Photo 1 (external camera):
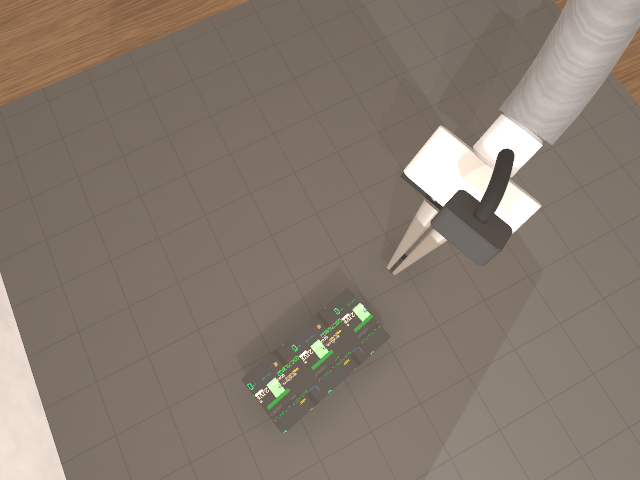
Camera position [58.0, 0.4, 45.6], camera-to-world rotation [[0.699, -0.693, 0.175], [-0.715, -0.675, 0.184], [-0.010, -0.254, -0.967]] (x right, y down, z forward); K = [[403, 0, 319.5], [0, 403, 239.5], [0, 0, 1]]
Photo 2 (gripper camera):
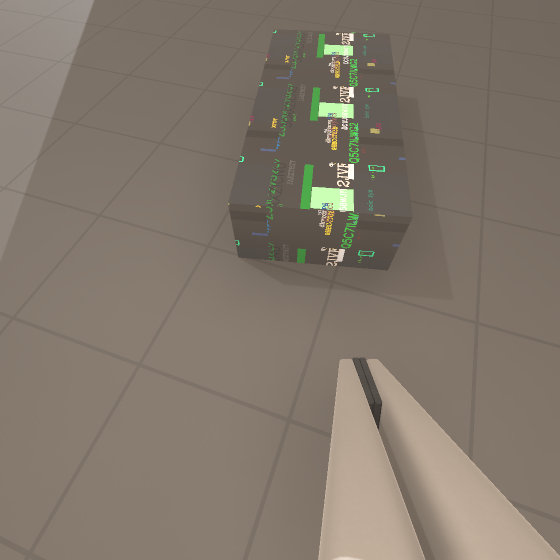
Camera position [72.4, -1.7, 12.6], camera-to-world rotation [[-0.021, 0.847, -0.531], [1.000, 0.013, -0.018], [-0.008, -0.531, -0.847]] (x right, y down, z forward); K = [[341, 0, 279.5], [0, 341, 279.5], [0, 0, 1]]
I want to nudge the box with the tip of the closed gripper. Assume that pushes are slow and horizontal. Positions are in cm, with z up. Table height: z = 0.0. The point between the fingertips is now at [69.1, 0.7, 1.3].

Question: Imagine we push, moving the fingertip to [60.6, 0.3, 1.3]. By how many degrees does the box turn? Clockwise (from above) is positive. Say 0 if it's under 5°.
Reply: 0

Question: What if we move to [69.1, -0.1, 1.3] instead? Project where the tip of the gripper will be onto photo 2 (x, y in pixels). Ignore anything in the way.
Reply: [334, 377]

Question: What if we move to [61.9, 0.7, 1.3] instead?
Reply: [340, 214]
